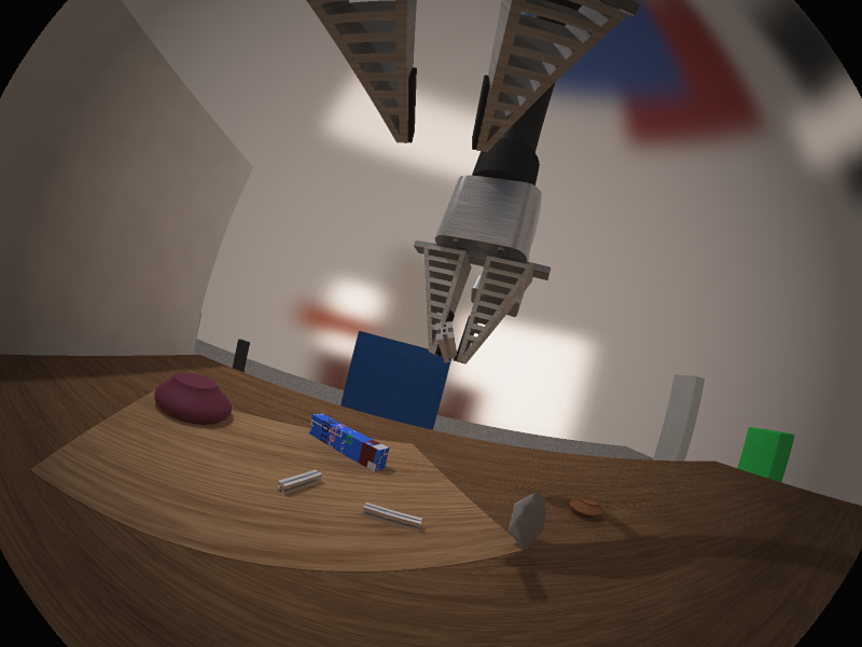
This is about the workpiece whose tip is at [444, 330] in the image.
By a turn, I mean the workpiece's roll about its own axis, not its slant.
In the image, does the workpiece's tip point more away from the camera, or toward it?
Toward
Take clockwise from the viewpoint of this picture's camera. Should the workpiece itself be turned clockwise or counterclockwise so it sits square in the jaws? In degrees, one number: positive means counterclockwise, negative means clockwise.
-28
